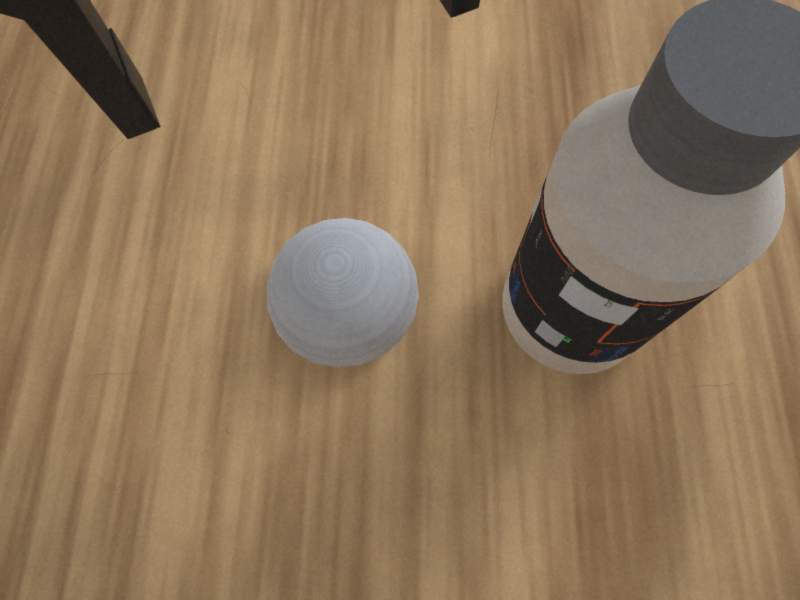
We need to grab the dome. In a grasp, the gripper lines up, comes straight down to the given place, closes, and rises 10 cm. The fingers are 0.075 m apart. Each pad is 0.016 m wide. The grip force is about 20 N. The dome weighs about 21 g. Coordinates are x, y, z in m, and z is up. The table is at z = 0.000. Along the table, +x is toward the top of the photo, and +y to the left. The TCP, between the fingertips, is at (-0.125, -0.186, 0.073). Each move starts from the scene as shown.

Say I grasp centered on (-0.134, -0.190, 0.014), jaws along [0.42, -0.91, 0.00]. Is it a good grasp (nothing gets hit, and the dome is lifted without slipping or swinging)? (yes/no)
no

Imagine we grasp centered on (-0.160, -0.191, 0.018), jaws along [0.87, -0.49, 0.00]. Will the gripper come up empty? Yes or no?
Yes
